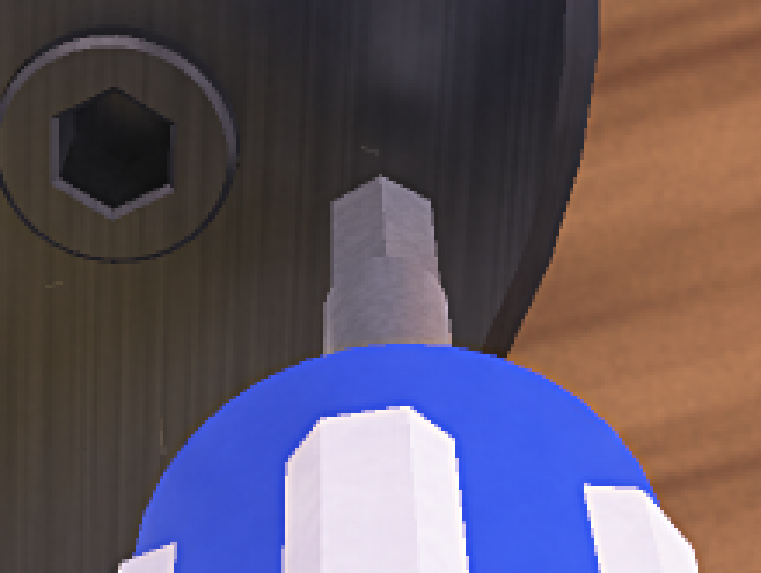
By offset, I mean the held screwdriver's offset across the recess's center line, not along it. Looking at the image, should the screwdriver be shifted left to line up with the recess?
Yes
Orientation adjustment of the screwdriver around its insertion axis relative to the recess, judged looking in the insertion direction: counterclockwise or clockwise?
clockwise
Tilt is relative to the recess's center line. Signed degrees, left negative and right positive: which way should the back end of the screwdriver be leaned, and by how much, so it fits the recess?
-2°
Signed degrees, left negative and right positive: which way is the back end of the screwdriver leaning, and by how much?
+2°
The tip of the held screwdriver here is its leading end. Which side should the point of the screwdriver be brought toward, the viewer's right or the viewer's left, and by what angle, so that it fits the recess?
The viewer's right, 2°
